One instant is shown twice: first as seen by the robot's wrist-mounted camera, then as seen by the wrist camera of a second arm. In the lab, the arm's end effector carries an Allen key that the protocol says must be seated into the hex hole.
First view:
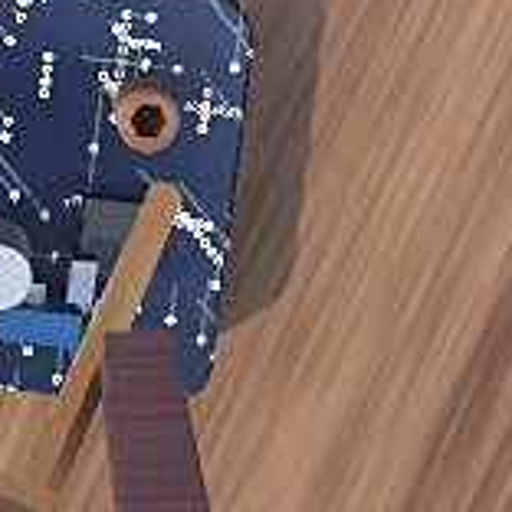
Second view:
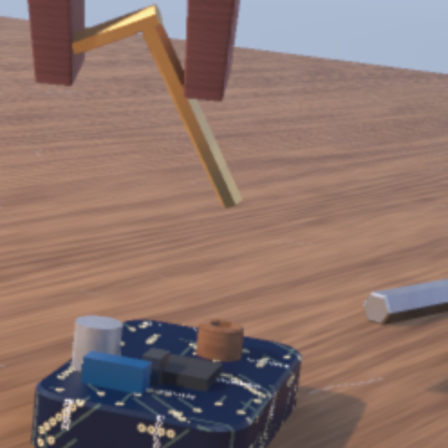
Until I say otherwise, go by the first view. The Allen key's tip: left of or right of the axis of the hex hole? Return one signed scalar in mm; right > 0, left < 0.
-0.6
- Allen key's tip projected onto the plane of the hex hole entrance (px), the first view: [144, 122]
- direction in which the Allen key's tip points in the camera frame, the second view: [0.43, 0.78, 0.45]
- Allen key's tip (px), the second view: [231, 203]
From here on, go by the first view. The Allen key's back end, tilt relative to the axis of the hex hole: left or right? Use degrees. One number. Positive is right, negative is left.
-31
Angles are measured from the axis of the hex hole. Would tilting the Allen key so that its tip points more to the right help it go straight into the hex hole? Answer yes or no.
no
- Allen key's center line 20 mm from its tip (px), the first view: [101, 345]
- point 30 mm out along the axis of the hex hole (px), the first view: [182, 225]
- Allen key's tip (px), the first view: [166, 193]
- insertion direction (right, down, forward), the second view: [-0.08, 0.97, 0.22]
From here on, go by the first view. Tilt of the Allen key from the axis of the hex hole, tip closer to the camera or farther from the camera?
closer
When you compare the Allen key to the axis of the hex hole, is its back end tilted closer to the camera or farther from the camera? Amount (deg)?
16 degrees farther
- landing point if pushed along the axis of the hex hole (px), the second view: [218, 323]
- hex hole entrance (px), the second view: [221, 324]
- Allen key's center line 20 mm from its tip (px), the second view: [187, 106]
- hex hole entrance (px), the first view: [148, 121]
